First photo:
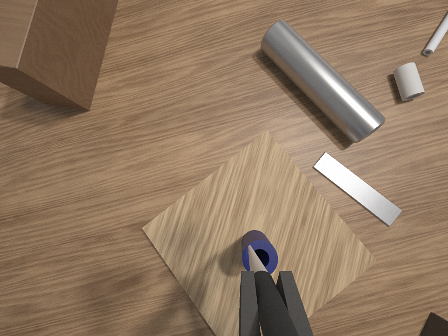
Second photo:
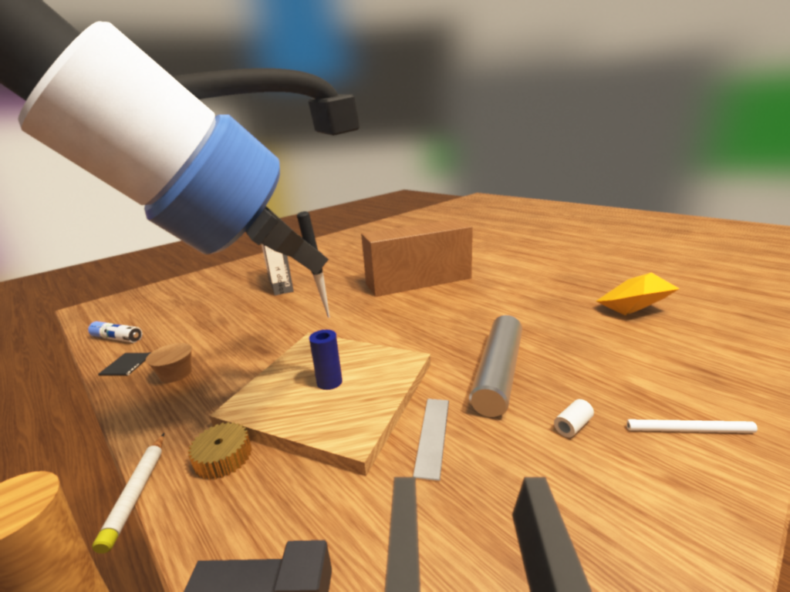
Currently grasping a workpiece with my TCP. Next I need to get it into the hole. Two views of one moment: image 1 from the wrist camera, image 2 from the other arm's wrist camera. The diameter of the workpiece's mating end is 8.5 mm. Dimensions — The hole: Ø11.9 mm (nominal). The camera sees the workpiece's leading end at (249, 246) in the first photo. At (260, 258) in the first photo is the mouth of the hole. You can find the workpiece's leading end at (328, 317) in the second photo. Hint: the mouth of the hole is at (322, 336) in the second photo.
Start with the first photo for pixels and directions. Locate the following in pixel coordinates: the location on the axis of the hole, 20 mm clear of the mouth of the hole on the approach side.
(263, 268)

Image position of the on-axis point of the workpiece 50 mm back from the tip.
(264, 289)

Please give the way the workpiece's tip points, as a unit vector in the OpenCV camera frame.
[0.00, 0.02, 1.00]

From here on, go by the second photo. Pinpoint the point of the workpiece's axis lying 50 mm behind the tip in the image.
(315, 264)

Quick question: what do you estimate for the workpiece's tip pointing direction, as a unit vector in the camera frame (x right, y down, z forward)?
[0.12, 0.85, 0.51]

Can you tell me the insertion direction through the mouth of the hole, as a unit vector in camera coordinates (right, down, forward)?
[0.06, 0.91, 0.41]

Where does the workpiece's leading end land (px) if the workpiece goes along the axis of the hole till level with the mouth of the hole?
(330, 329)

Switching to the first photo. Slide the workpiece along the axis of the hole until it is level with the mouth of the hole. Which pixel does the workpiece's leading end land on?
(248, 242)

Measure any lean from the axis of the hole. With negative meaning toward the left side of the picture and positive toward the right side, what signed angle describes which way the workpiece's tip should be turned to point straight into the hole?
+4°

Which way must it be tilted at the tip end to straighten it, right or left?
right

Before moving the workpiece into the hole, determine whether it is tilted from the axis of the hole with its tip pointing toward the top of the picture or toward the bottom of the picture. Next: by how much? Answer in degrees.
up, 6°

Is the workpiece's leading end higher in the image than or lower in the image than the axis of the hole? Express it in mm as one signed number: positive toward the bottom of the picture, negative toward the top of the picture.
-10

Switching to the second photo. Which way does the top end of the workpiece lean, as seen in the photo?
Left

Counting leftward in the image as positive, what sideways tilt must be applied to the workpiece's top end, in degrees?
-5°

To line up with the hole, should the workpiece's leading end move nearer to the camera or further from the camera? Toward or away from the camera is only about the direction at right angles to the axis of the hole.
nearer

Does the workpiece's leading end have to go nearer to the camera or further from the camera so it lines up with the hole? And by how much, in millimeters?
nearer, 10 mm

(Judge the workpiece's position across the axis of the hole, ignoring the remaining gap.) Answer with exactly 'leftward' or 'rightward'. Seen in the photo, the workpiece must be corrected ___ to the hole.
leftward

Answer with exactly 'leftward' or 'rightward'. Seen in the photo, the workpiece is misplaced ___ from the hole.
rightward
